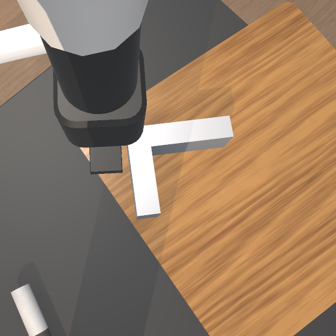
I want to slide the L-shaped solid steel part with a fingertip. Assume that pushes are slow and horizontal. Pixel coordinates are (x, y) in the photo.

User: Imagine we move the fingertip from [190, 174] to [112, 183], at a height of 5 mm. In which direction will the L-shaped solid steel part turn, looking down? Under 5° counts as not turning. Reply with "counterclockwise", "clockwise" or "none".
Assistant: clockwise

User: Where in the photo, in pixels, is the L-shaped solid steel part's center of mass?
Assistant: [164, 155]

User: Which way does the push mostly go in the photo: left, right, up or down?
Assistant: left
